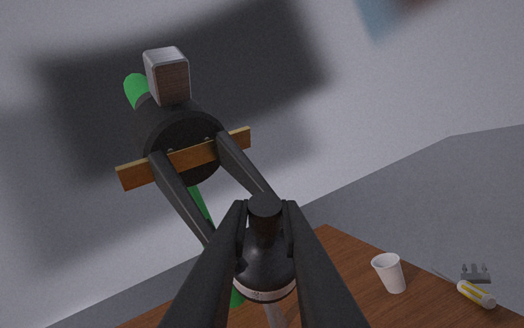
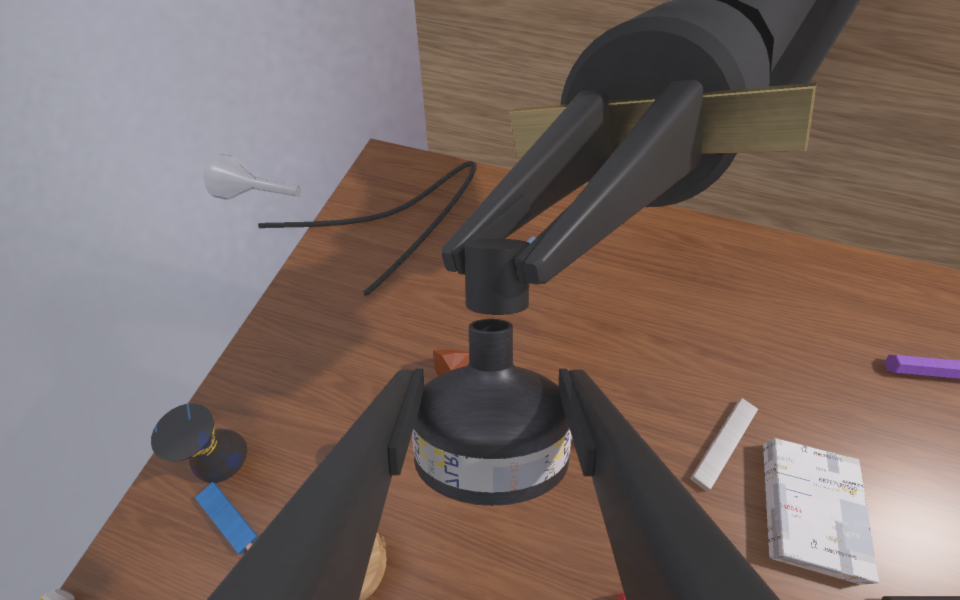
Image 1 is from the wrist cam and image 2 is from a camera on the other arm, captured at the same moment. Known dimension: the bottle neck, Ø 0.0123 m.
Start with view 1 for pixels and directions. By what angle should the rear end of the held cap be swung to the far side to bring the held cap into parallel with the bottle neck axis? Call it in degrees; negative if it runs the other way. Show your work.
If it were straight, the held cap would be seen about 40° from end-on
It's seen about 40° from end-on
Its rear end leans 40 - 40 = 0°
=> 0
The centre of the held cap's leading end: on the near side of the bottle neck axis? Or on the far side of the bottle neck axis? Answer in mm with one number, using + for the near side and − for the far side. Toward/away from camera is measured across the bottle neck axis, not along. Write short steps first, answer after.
View 1: leading end at (264, 226), bottle neck at (264, 227)
View 2: leading end at (497, 305), bottle neck at (490, 325)
Let g be the gap along the axis, d the offset away from view 1's camera, and s the offset to the right in view 1
s ≈ 0.0 mm
In view 1 it looks 0.7 mm out along the axis: 0.64 g + 0.77 d = 0.7
In view 2 it looks 5.4 mm out along the axis: 0.95 g - 0.26 d + 0.18 s = 5.4
Solving: g = 4.8 mm, d = -3.1 mm
=> +3.1
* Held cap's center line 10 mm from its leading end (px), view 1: (264, 213)
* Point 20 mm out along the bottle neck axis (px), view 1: (264, 202)
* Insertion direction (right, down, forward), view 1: [0.00, 0.81, 0.59]
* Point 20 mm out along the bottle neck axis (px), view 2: (490, 253)
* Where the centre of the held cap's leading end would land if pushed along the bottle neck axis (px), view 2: (497, 322)
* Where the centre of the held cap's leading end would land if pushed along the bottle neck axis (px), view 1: (264, 232)
